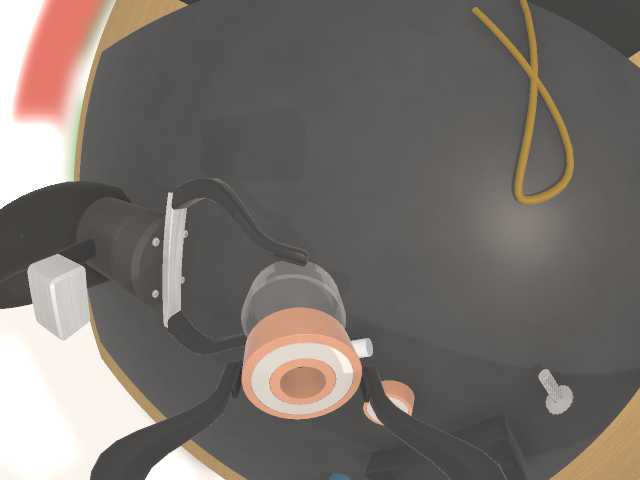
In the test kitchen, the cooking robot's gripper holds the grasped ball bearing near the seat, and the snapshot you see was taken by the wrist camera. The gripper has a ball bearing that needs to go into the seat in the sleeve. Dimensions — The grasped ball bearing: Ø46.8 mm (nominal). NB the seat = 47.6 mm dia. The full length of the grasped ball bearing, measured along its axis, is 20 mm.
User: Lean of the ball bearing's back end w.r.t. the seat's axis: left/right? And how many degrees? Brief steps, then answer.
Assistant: Leading end at [298, 353]
10 mm back along its center line: [300, 367]
If it were straight, that would be at [298, 367]
The difference has a component of 2.3 px right
At about 2.44 px/mm, that's 2.3 / 2.44 = 0.9 mm
Its back end leans asin(0.9 / 10) = 5° that way, so its leading end points left
So: Right, 5°
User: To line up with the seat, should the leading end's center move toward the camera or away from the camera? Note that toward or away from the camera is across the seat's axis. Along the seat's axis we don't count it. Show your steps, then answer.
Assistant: Leading end at [298, 353], seat at [293, 323]
Gap along the axis ≈ 14.8 mm
Pushed straight in, it lands at [298, 335]
Its miss has a component of 11.5 px away from the camera
Scale that way ≈ 1.7 px/mm
Offset = 11.5 / 1.7 = 6.8 mm
So: Toward
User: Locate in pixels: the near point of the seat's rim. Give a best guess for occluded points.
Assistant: [294, 278]
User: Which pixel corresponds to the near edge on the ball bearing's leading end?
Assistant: [299, 307]
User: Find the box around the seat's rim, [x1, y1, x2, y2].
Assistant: [245, 278, 342, 361]
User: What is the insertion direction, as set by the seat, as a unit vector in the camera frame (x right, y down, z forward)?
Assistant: [-0.07, -0.22, 0.97]
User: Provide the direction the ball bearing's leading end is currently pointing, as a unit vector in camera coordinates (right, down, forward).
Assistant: [-0.17, -0.22, 0.96]
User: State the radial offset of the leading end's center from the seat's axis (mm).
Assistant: 7.2 mm
